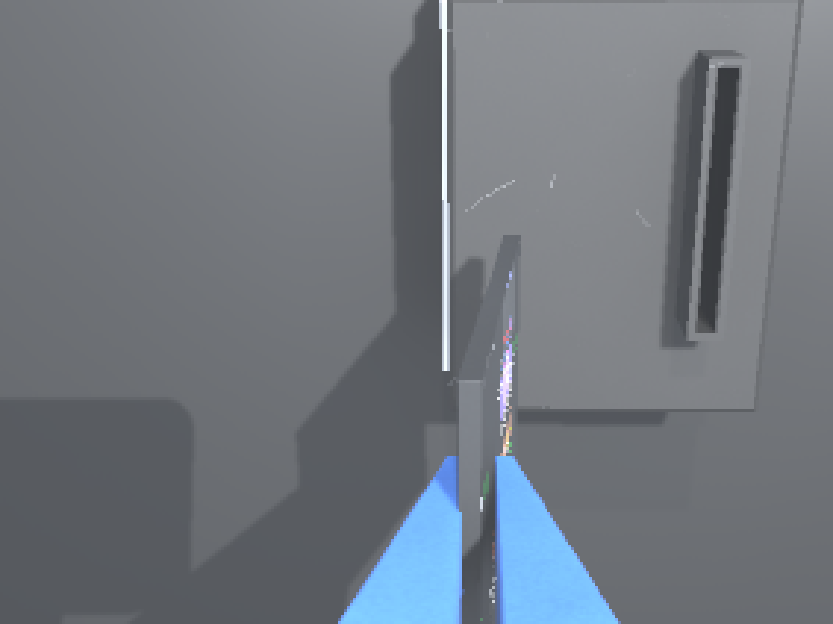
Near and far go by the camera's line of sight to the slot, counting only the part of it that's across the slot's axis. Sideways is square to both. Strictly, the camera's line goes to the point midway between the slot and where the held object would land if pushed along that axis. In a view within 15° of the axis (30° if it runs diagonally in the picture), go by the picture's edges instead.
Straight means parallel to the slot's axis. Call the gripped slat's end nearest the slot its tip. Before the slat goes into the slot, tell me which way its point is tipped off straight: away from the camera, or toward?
Away
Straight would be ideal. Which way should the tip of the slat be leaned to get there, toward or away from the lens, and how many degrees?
Toward the lens, 2°
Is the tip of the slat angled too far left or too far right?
Too far right
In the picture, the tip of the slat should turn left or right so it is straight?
left
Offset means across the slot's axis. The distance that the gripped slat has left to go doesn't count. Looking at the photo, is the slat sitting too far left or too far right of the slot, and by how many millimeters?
Too far left, 45 mm
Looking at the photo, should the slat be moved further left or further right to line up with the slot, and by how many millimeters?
Further right, 45 mm
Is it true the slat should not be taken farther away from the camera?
Yes
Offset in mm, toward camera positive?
-11 mm
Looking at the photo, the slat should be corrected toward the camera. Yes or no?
Yes
